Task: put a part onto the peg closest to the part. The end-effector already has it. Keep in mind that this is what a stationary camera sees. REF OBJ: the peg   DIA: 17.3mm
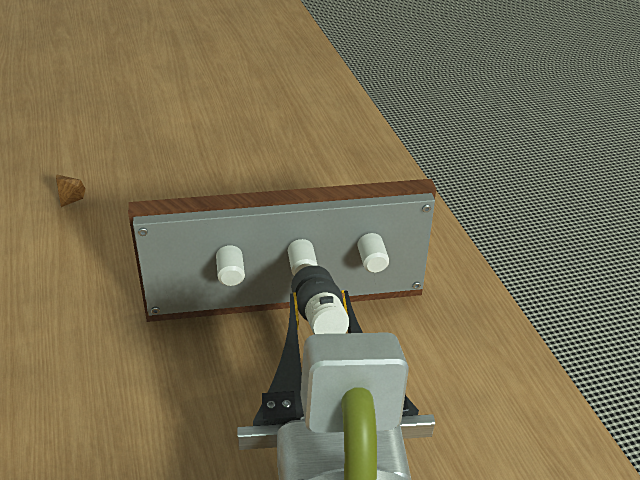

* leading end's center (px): [311, 284]
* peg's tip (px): [305, 271]
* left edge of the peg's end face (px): [295, 273]
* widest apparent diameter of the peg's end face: 20 px
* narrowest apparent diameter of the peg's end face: 15 px
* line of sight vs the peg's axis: 42°
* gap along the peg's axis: 14.6 mm
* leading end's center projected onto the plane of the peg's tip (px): [308, 269]
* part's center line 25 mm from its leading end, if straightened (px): [317, 311]
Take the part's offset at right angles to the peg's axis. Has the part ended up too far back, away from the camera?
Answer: No
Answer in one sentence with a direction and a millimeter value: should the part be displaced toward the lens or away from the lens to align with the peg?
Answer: It should be displaced 1.4 mm away from the lens.
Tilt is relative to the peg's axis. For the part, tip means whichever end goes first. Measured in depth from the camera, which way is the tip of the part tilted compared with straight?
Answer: Away from the camera
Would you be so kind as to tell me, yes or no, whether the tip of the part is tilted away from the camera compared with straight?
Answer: Yes
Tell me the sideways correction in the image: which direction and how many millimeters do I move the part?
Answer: Left, 2.3 mm
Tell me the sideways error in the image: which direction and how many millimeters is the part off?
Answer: Right, 2.3 mm
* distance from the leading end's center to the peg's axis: 2.7 mm
